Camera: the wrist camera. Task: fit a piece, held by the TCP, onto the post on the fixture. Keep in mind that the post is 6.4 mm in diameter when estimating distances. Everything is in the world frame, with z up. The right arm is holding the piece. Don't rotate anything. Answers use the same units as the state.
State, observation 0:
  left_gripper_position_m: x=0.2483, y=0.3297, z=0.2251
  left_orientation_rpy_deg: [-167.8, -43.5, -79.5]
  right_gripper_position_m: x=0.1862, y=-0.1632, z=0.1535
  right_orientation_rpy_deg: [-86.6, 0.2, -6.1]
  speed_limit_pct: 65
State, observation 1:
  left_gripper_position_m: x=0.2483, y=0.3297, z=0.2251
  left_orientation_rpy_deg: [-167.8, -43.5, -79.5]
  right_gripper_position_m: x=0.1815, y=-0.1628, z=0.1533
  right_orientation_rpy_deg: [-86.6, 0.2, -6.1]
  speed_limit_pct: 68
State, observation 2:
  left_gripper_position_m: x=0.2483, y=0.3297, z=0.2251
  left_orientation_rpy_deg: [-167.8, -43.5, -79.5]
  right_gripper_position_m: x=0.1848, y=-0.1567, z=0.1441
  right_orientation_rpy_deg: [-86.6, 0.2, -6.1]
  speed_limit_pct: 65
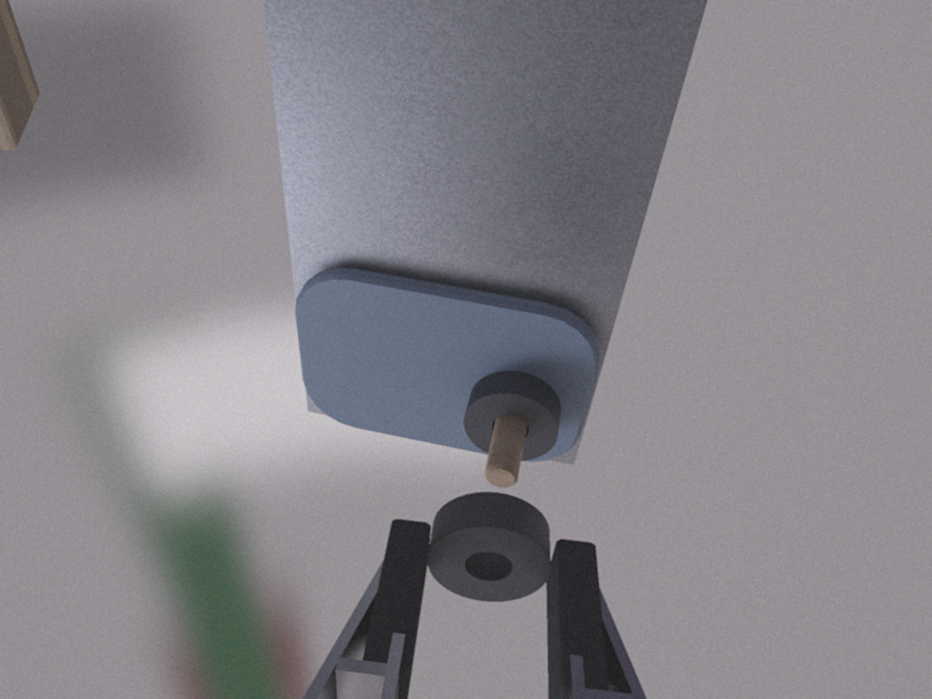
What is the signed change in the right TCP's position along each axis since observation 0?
x=-0.0014, y=0.0065, z=-0.0094
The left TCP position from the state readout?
x=0.2483, y=0.3297, z=0.2251
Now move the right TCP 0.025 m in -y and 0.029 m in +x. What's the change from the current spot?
x=0.0290, y=-0.0250, z=0.0000
